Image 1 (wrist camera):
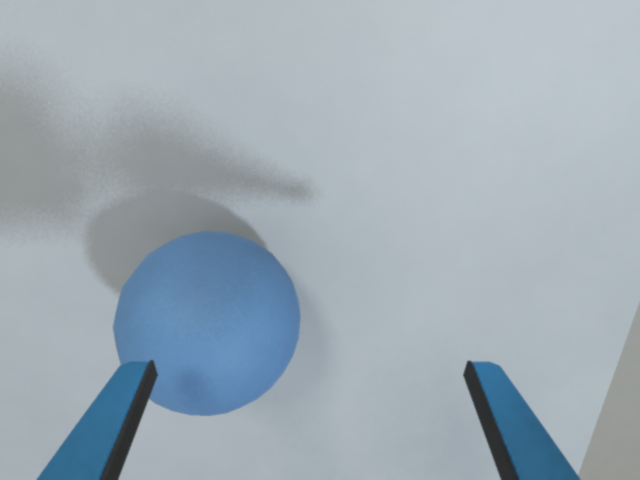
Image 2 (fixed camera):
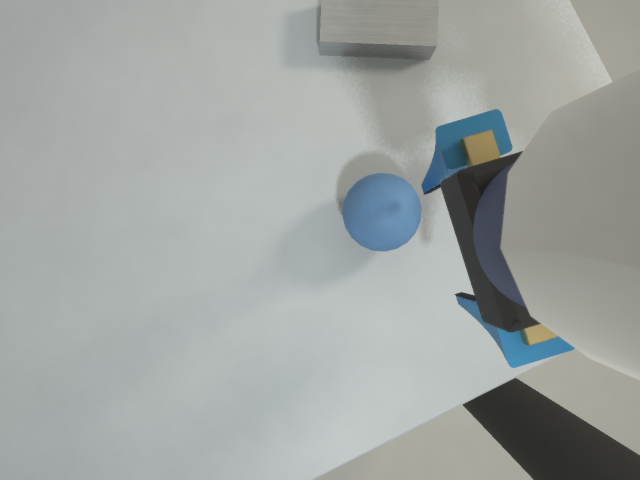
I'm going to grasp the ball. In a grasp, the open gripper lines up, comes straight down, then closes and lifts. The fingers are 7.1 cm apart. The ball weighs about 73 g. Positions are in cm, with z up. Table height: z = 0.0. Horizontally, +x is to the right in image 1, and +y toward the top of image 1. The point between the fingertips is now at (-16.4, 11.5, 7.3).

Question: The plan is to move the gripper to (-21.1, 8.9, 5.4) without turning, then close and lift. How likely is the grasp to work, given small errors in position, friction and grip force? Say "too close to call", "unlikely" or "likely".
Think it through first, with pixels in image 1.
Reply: Open fingertips: (38, 373) and (276, 373)
Their height above the table: 5.4 cm
Way in: clear.
The fingers overlap it by 0.7 cm from their tips.
They meet a corner or a slope.
That's too steep for friction to hold.
Answer: unlikely
